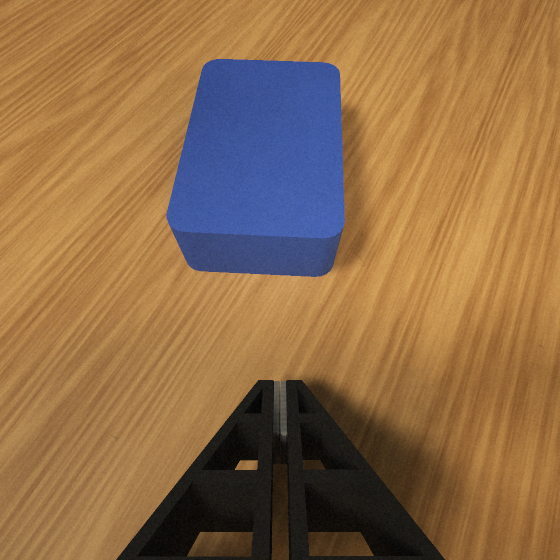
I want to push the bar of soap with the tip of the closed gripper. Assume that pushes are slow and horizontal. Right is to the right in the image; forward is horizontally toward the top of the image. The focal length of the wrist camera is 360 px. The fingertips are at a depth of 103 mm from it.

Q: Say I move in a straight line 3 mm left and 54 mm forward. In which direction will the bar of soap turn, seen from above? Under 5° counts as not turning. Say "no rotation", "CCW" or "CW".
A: no rotation

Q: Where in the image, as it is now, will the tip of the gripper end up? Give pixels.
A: (270, 237)

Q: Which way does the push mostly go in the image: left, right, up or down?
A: up

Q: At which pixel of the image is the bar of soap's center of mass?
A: (265, 161)
